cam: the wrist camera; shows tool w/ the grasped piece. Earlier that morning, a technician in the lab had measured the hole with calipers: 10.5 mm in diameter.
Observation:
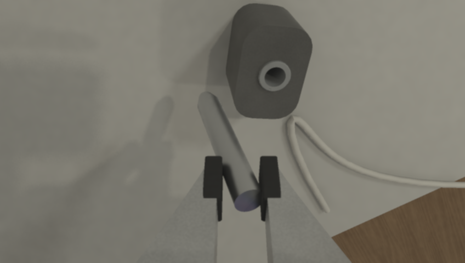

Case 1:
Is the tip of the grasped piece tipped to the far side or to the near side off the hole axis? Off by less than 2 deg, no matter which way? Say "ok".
near side
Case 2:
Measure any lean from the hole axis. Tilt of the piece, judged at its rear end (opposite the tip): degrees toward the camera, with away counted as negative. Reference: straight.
-5.4°
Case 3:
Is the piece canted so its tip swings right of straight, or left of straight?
Left
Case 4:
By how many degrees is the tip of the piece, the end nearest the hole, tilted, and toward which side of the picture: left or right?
7.0° to the left
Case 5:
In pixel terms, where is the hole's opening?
(275, 77)
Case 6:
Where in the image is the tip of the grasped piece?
(205, 97)
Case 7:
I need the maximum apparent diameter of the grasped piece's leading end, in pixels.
14
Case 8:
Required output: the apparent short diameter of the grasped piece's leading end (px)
12
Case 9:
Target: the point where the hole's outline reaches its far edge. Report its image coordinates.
(277, 86)
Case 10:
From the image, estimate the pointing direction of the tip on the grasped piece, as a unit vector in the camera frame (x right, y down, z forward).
[-0.28, -0.59, 0.76]
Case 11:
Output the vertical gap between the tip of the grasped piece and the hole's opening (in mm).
12
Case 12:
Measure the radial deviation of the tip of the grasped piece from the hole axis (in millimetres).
35
